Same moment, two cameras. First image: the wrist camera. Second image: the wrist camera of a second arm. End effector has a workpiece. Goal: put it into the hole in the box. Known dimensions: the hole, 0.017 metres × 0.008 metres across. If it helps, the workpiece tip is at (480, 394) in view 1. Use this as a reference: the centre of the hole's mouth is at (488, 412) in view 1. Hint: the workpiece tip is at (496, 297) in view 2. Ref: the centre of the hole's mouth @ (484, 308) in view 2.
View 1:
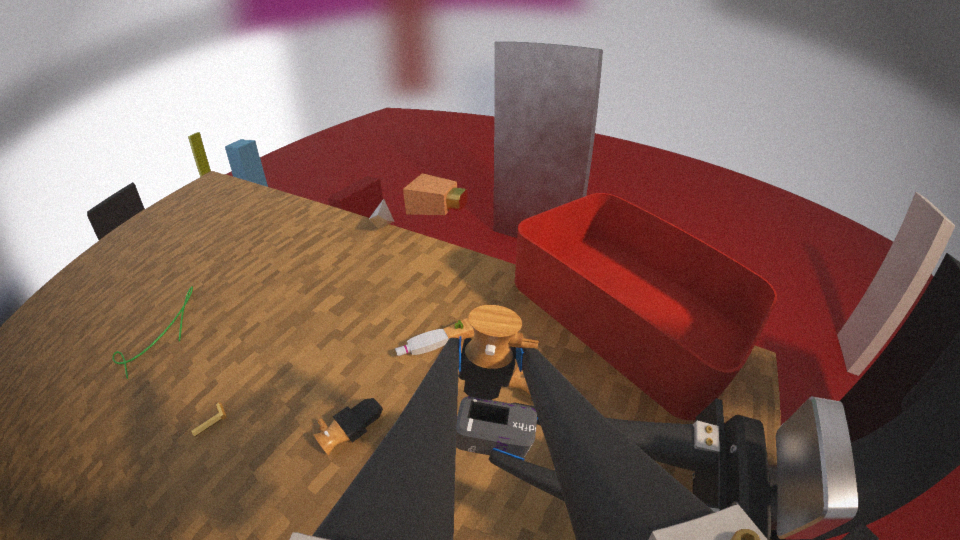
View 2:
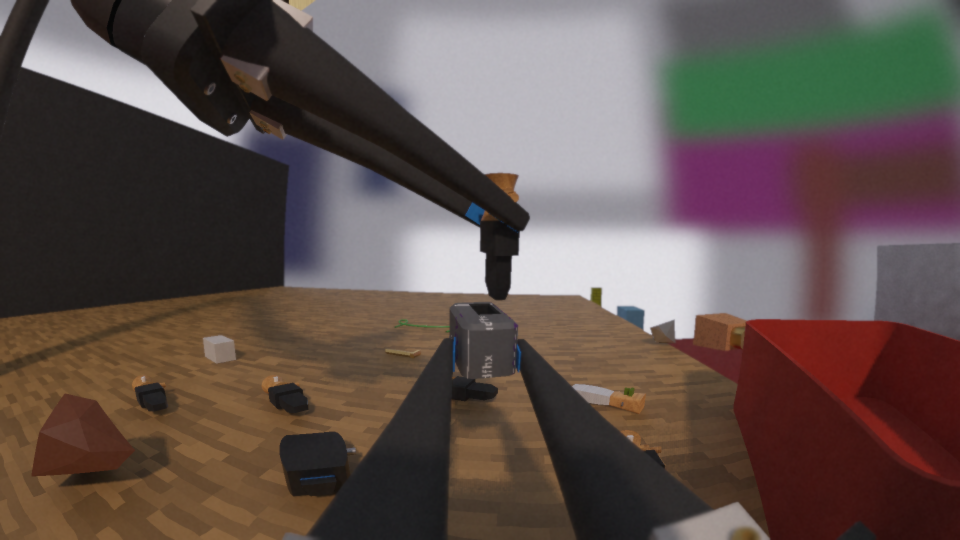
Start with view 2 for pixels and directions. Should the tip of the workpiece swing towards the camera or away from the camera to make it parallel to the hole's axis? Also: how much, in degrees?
0 deg
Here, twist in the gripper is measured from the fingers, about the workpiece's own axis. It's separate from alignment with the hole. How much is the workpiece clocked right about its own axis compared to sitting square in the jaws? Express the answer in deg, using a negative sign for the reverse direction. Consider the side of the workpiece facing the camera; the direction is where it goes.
-9
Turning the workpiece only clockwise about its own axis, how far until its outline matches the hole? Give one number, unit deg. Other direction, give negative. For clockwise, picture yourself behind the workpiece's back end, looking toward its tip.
2
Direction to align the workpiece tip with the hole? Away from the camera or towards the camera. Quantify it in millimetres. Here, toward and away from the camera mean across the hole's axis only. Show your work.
View 2: tip at (496, 297), hole at (484, 308)
View 1: tip at (480, 394), hole at (488, 412)
Let g be the gap along the axis, d the offset away from view 2's camera, and s the offset to the right in view 2
s ≈ 5.3 mm
In view 2 it looks 4.9 mm out along the axis: 0.97 g + 0.24 d = 4.9
In view 1 it looks -5.9 mm across the axis (right is positive): -0.98 d + 0.21 s = -5.9
Solving: g = 3.3 mm, d = 7.2 mm
=> towards, 7.2 mm
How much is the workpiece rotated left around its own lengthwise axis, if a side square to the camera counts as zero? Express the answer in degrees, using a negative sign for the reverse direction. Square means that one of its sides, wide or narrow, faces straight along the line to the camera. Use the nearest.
-19
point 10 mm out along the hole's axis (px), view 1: (491, 402)
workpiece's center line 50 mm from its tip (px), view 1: (494, 325)
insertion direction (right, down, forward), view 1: [-0.10, 0.77, 0.63]
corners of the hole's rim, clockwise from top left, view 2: (470, 304), (487, 303), (498, 313), (479, 314)
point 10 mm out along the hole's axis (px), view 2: (484, 285)
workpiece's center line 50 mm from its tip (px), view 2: (500, 182)
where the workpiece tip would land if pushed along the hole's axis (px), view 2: (496, 305)
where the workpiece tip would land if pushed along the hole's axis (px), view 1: (479, 398)
